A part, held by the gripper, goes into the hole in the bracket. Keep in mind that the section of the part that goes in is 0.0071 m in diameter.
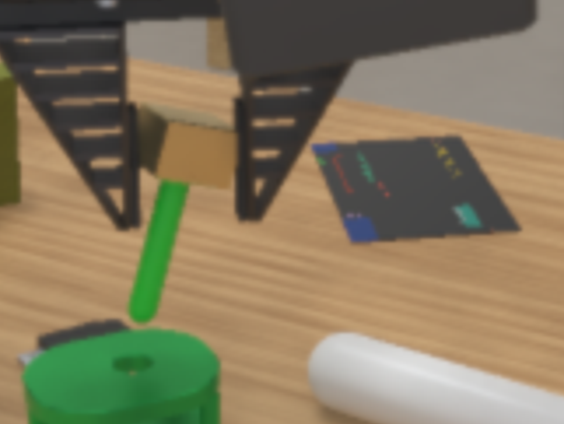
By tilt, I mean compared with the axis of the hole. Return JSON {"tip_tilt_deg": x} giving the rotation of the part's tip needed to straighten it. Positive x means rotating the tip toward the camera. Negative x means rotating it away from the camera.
{"tip_tilt_deg": -10}
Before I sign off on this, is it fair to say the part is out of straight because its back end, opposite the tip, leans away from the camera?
Yes
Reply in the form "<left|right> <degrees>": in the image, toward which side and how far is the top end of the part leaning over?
right 16
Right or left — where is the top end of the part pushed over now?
It is pushed over to the right.
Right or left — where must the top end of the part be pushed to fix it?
It must be pushed to the left.
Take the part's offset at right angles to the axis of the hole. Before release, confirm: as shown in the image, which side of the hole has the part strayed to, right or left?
Right
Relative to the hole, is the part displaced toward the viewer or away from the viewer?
Away from the viewer
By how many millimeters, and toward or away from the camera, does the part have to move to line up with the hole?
3.9 mm toward the camera.
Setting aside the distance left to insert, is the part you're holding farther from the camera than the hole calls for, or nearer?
Farther
